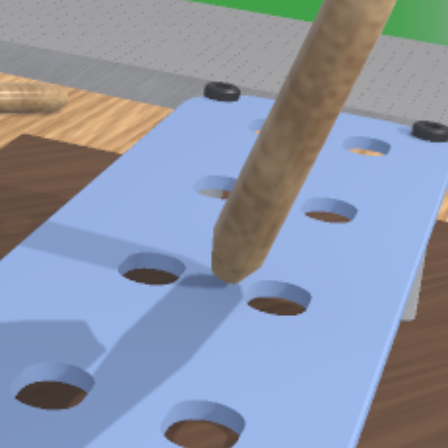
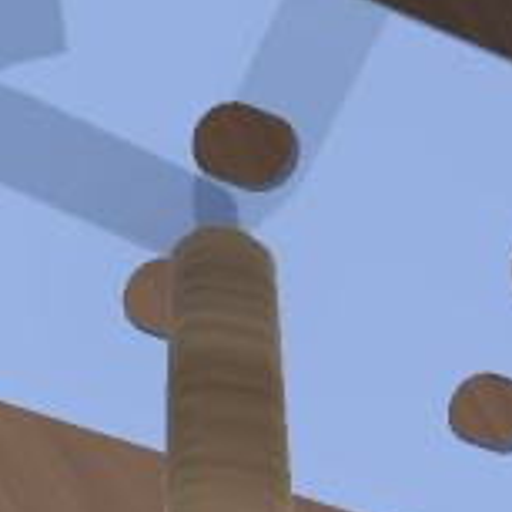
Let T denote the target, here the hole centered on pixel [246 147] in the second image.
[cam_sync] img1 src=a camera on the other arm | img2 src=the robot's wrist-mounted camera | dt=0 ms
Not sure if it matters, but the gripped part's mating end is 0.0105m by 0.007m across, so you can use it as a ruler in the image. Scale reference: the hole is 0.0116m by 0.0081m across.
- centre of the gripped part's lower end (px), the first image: [226, 268]
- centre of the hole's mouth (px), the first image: [152, 268]
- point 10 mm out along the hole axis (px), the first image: [160, 196]
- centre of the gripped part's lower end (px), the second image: [221, 244]
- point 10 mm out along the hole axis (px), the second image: [276, 174]
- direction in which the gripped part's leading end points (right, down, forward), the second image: [-0.06, -0.40, 0.91]
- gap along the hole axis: 2 mm
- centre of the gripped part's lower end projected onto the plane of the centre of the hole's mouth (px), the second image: [216, 238]
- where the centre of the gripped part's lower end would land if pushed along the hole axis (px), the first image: [224, 282]
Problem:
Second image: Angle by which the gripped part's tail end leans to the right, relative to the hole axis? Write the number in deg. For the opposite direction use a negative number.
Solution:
-15
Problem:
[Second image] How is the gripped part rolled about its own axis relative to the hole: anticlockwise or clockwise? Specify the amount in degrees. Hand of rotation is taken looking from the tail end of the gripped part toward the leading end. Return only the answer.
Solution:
anticlockwise, 14 deg
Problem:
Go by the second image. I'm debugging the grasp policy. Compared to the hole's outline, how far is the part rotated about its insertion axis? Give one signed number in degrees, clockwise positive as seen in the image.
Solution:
-14°
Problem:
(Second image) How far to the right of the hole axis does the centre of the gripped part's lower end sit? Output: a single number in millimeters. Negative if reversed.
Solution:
-3
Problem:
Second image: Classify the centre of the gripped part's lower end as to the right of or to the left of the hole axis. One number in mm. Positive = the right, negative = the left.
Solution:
-3
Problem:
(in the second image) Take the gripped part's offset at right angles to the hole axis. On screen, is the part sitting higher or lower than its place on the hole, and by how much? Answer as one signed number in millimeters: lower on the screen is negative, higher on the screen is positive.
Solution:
-9 mm
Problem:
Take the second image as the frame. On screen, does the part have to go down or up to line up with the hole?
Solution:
Up
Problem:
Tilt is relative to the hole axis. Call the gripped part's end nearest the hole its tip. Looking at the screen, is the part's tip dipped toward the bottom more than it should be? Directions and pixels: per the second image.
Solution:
No
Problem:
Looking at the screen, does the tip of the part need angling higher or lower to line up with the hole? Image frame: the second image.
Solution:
Lower
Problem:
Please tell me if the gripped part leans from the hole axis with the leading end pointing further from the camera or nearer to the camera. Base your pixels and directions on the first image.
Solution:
further
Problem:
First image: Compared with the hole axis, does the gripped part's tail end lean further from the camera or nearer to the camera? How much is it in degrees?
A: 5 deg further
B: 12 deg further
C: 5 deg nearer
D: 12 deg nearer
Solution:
D
